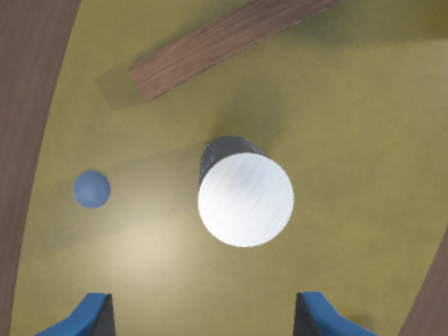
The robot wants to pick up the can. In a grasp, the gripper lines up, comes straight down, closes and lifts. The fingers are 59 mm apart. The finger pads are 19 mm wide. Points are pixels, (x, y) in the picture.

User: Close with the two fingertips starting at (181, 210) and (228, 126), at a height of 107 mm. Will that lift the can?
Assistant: No.
